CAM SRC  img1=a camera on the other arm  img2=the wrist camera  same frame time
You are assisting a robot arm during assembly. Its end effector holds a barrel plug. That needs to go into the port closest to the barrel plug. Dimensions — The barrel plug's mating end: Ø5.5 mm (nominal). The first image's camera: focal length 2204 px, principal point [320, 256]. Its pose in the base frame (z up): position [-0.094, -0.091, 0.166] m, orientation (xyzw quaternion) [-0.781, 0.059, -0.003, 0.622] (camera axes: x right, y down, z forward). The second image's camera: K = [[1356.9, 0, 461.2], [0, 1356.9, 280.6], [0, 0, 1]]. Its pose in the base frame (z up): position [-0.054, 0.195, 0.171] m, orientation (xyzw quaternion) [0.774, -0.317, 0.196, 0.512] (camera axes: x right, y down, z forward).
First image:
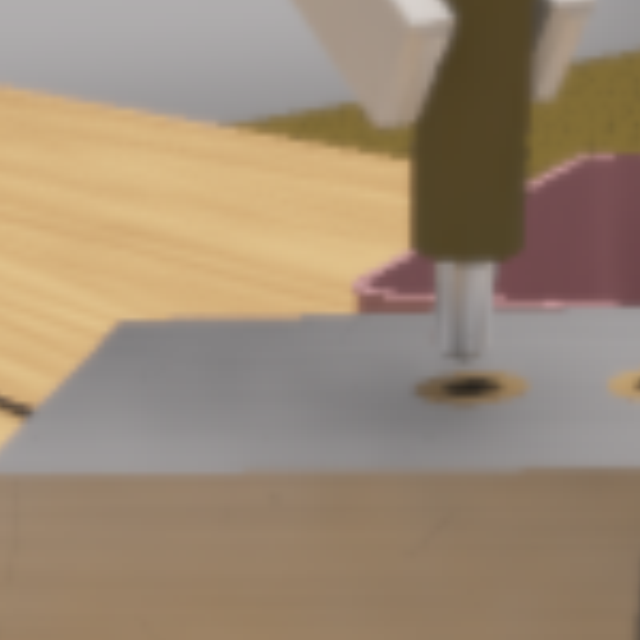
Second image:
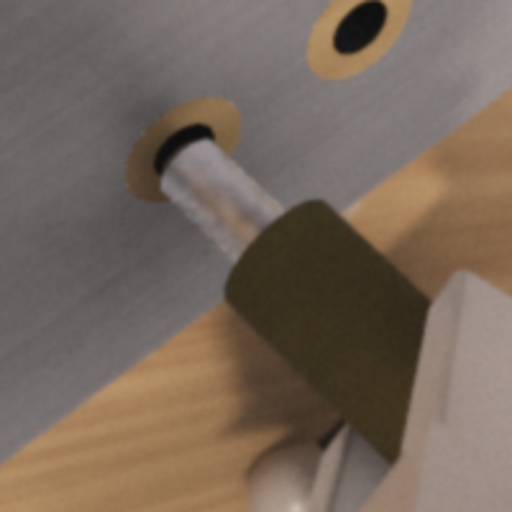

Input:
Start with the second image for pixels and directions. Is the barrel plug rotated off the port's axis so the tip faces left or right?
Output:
Left

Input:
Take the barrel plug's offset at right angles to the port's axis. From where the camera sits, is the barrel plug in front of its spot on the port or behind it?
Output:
in front

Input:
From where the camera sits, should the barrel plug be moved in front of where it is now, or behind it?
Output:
behind

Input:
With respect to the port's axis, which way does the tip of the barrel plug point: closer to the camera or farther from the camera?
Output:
Closer

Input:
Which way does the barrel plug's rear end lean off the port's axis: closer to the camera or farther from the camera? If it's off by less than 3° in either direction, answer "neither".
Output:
Farther
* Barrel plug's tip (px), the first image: [461, 352]
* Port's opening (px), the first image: [471, 387]
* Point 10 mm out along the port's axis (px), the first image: [466, 284]
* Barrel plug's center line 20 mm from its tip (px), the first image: [469, 151]
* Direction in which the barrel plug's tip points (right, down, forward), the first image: [-0.01, 0.93, 0.37]
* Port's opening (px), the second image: [184, 150]
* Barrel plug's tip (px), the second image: [181, 160]
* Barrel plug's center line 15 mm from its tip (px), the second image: [313, 288]
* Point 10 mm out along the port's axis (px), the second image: [255, 232]
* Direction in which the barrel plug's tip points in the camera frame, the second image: [-0.71, -0.66, 0.25]
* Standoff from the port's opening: 2.7 mm
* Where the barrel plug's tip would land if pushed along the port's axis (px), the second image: [163, 139]
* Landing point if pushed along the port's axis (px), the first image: [463, 379]
